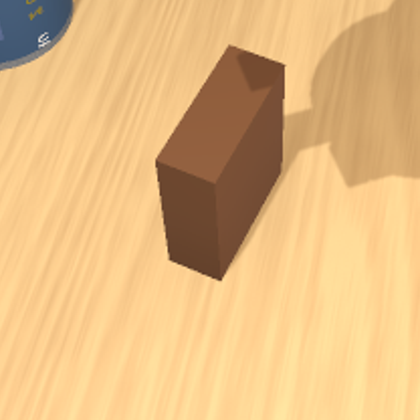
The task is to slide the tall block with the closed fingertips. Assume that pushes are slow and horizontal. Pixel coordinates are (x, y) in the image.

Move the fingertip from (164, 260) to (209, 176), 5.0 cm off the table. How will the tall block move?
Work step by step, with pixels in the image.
In the image, it goes mostly up.
The center of mass is at (224, 166). Projected to the push's height, it's at (223, 145).
The push's line passes through the center of mass.
Pushing up, through the center of mass, slides it with almost no turn.
Answer: It slides along with almost no turn.
